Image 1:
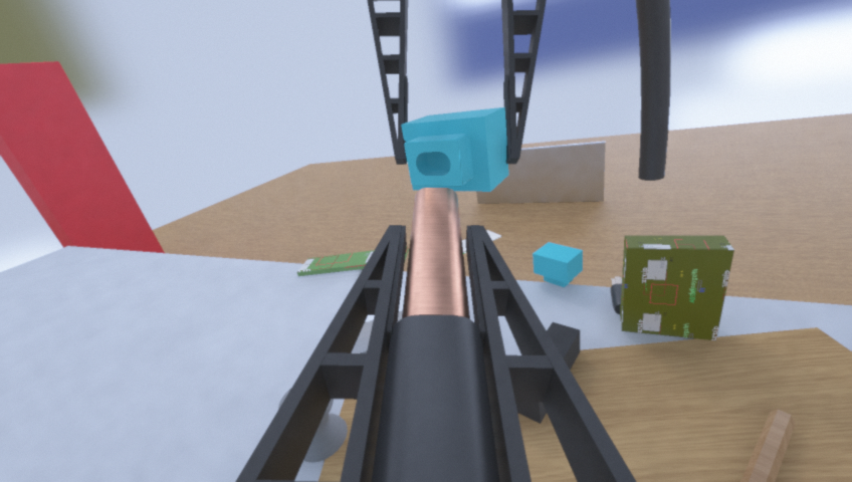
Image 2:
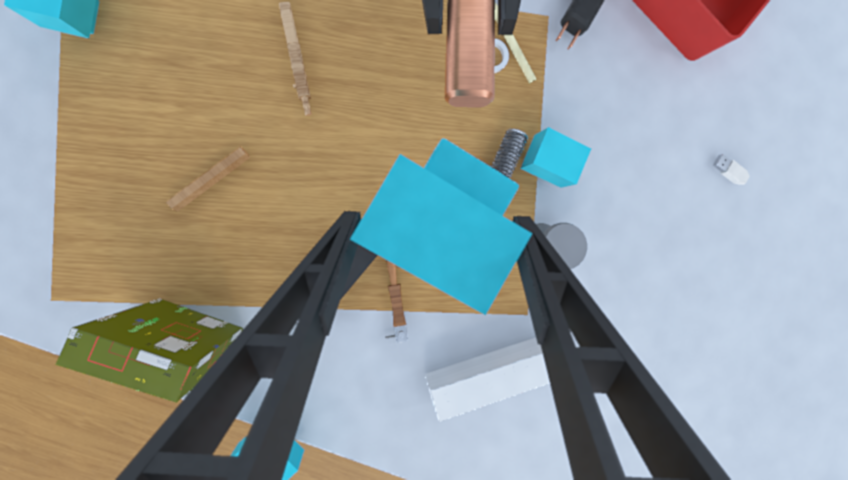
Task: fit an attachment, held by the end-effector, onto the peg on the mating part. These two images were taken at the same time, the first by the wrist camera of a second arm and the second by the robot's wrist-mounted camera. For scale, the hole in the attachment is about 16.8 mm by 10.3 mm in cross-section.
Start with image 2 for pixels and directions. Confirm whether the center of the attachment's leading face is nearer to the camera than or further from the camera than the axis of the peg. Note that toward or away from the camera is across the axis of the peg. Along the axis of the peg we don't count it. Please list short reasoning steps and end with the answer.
Image 2: leading end at (473, 167), peg at (469, 101)
Image 1: leading end at (432, 164), peg at (436, 197)
Let g be the gap along the axis, d the offset away from image 2's camera, and s the offset to the right in image 2
s ≈ 1.8 mm
In image 2 it looks 18.6 mm out along the axis: 0.87 g + 0.49 d = 18.6
In image 1 it looks 14.1 mm out along the axis: 0.47 g - 0.88 d + 0.08 s = 14.1
Solving: g = 23.3 mm, d = -3.4 mm
=> Nearer
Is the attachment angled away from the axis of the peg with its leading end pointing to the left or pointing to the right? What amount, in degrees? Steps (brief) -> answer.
Leading end at (473, 167)
30 mm back along its center line: (424, 252)
If it were straight, that would be at (472, 266)
The difference has a component of 48.0 px to the left
At about 3.37 px/mm, that's 48.0 / 3.37 = 14.2 mm
Its rear end leans asin(14.2 / 30) = 28° that way, so its leading end points to the right
=> Right, 28°
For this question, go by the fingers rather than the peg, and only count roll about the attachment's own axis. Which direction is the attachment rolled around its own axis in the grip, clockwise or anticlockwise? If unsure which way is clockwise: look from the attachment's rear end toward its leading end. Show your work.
Across its leading end, its midline runs from (437, 144) to (509, 189)
Square in the fingers, that would run from (436, 146) to (511, 188)
So it's rolled about 9° clockwise
=> Clockwise
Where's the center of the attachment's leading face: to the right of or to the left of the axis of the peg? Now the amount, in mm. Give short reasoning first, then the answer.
Leading end at (473, 167), peg at (469, 101)
Gap along the axis ≈ 23.3 mm
Pushed straight on, it lands at (475, 95)
Its miss has a component of 5.7 px to the right
Scale that way ≈ 3.17 px/mm
Offset = 5.7 / 3.17 = 1.8 mm
=> Right, 1.8 mm
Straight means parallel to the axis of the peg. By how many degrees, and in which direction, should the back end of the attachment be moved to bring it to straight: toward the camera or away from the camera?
2°, toward the camera
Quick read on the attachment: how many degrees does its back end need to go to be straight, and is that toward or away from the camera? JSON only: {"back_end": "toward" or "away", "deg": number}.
{"back_end": "toward", "deg": 2}
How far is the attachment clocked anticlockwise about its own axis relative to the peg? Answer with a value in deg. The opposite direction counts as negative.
-11
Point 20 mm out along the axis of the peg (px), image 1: (436, 175)
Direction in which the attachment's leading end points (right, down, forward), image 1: [-0.49, 0.43, -0.75]
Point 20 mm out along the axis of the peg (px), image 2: (468, 161)
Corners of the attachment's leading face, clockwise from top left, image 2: (442, 136), (521, 185), (499, 192), (433, 151)
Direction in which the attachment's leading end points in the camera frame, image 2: [0.50, -0.87, 0.02]
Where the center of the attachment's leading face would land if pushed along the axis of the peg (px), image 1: (432, 188)
